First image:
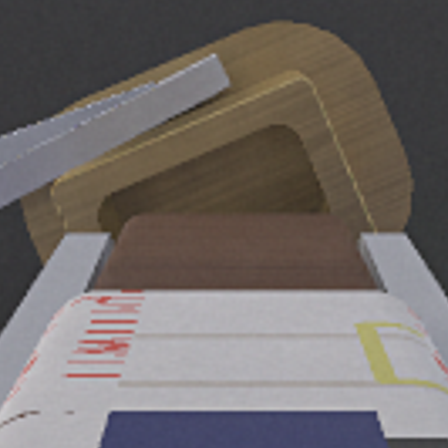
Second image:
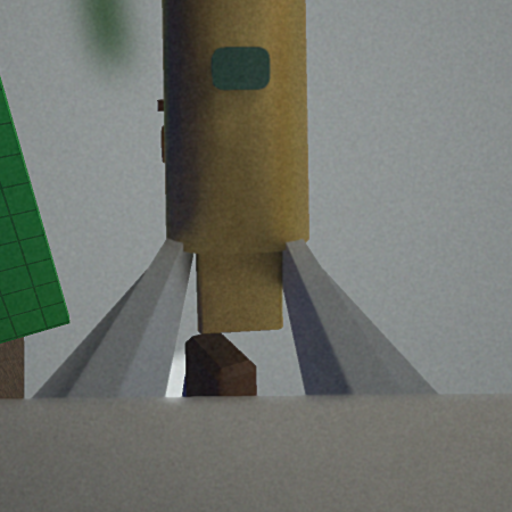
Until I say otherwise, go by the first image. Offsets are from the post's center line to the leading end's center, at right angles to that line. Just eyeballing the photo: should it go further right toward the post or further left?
It should go further right.
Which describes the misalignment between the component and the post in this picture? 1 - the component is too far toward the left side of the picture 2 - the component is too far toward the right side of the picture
1
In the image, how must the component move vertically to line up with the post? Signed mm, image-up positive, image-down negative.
-3.9 mm
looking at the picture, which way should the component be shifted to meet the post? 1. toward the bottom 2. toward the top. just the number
1
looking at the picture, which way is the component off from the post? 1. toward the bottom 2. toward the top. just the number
2
